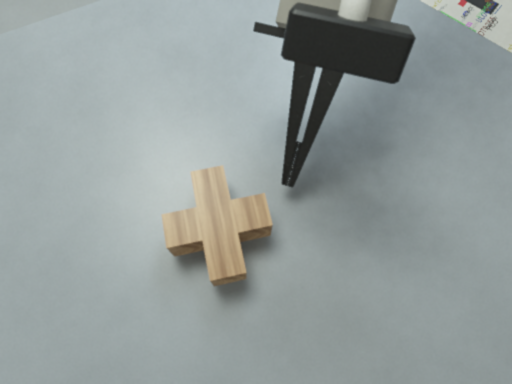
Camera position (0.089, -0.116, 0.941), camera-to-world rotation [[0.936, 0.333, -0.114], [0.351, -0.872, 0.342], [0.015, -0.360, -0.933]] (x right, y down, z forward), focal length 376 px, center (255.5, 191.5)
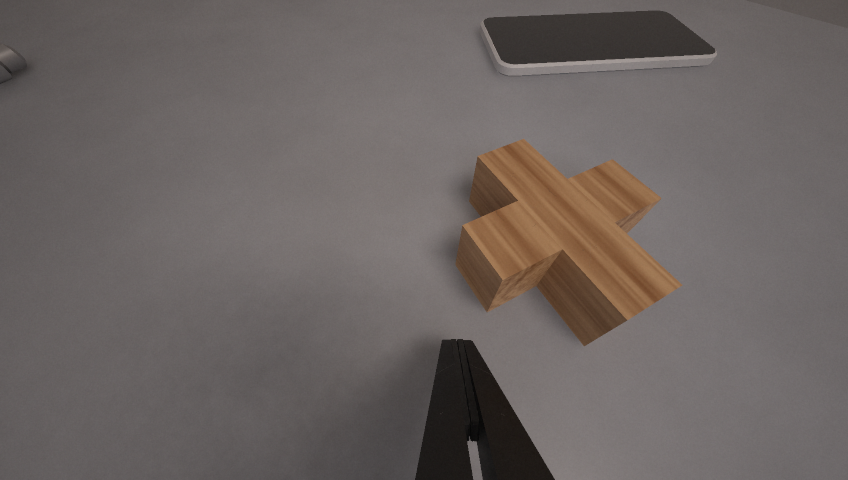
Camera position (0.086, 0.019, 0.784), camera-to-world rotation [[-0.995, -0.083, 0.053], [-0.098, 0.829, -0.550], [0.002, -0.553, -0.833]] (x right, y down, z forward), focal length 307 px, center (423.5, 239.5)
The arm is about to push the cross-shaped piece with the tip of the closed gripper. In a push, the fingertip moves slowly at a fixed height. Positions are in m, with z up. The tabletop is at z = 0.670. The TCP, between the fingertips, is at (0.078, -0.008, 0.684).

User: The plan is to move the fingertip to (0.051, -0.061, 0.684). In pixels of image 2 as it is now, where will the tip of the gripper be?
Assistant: (527, 220)

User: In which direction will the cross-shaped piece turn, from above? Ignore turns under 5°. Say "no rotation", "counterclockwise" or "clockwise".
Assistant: clockwise
